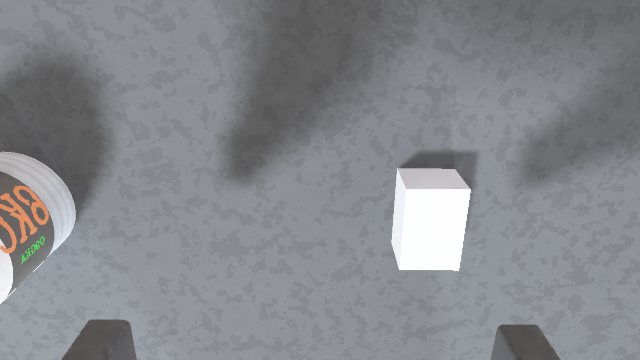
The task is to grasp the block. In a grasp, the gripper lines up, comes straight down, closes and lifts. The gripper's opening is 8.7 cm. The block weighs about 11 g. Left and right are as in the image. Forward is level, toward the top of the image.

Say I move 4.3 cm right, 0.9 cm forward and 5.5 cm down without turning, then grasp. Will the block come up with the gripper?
Yes

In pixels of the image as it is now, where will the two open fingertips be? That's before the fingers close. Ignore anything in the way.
(312, 211) and (561, 214)
